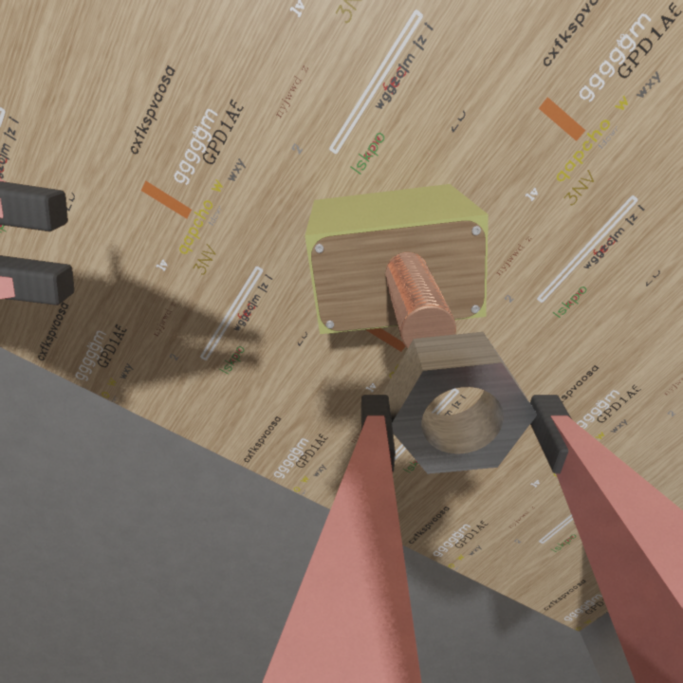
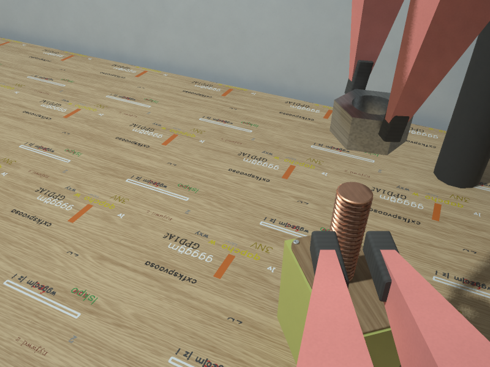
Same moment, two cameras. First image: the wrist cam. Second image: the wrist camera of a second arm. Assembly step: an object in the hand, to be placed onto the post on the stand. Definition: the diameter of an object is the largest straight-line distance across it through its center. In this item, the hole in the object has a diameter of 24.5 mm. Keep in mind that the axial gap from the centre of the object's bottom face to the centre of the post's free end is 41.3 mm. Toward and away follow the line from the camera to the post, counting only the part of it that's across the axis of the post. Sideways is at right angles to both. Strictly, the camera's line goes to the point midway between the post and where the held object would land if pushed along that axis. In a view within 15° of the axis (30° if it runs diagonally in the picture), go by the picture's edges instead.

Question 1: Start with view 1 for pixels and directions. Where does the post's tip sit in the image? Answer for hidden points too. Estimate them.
[428, 331]
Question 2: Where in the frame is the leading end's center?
[448, 385]
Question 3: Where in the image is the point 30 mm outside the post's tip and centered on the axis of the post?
[442, 368]
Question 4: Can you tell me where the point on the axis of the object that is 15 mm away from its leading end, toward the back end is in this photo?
[458, 411]
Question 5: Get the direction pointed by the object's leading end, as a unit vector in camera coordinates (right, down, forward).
[0.00, -0.45, 0.89]
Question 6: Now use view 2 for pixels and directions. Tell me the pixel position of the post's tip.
[355, 191]
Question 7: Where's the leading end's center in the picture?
[367, 136]
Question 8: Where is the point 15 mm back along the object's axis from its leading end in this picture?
[372, 113]
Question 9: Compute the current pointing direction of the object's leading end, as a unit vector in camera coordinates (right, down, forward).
[-0.02, 0.81, 0.59]
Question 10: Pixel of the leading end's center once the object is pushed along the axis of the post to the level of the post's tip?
[355, 191]
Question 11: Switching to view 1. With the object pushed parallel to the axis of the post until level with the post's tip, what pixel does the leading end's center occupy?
[428, 332]
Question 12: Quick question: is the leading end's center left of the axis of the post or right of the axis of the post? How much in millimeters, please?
0.0 mm
